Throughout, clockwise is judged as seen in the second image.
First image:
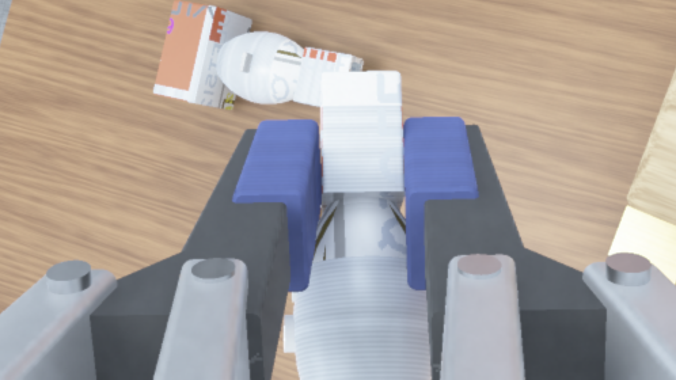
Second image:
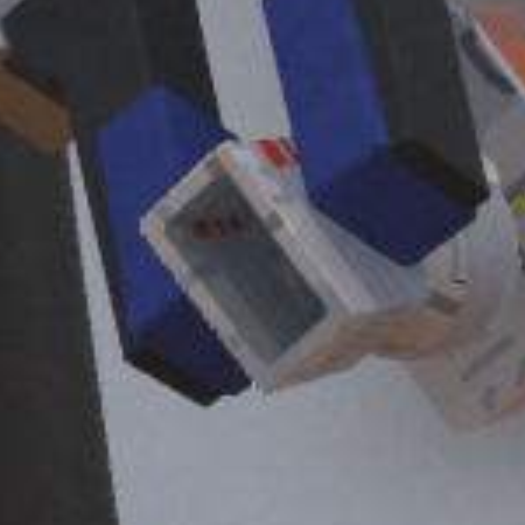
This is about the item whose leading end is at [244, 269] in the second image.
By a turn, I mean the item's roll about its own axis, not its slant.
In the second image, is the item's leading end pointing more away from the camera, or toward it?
toward

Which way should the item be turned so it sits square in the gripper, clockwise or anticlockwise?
clockwise

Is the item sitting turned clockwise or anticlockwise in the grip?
anticlockwise
